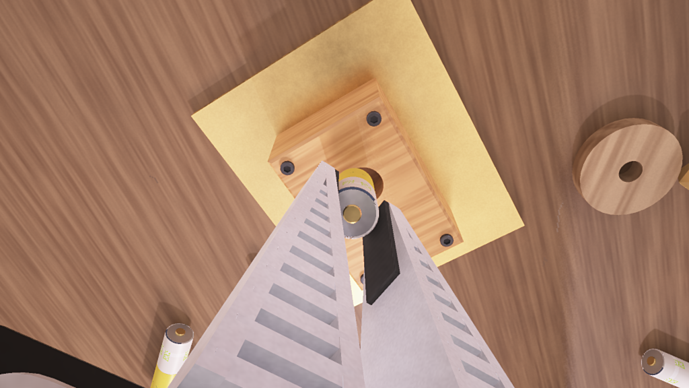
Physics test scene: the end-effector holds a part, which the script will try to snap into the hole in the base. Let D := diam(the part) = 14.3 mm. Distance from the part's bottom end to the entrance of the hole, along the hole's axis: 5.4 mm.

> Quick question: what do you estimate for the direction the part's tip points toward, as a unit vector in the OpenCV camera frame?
[0.03, -0.15, 0.99]
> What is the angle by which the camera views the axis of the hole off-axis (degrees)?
26.0°
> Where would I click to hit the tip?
(354, 187)
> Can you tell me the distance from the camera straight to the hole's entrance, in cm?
18.7 cm
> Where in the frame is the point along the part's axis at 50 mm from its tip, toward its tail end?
(352, 213)
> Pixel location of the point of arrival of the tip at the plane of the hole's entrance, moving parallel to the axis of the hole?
(353, 180)
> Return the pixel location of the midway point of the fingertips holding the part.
(350, 199)
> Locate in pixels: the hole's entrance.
(362, 186)
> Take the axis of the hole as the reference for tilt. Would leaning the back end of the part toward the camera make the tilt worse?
Yes
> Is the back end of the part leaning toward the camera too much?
Yes
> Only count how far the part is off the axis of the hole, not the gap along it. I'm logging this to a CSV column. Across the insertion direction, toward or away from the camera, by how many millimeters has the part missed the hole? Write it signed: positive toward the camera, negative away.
2.4
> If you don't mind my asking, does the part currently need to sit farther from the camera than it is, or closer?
farther
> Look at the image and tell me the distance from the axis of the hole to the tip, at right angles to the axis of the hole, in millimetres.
4.1 mm
